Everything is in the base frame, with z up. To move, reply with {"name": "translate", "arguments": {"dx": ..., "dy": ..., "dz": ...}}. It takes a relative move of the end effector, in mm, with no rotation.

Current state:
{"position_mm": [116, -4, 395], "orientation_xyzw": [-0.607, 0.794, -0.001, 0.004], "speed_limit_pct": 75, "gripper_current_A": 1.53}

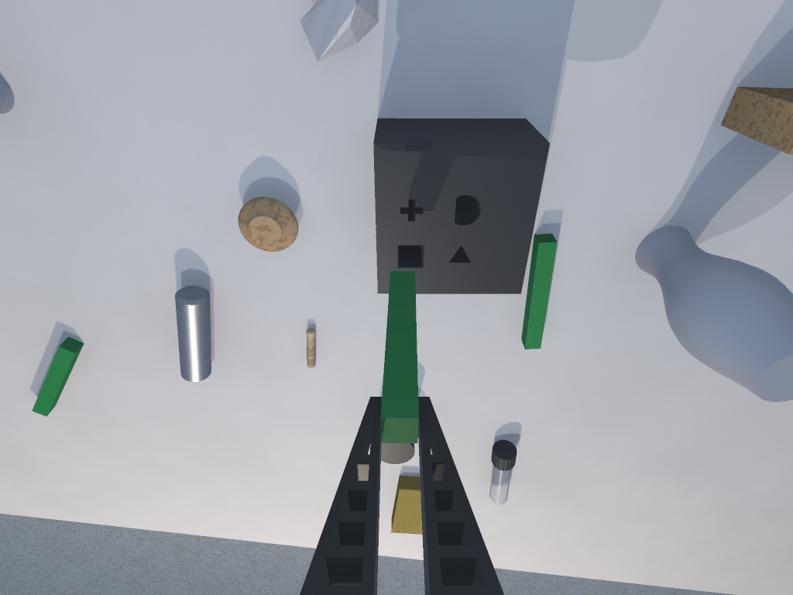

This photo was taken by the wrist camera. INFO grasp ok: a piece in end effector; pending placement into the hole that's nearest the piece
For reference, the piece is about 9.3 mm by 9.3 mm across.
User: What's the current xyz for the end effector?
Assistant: [116, -4, 395]
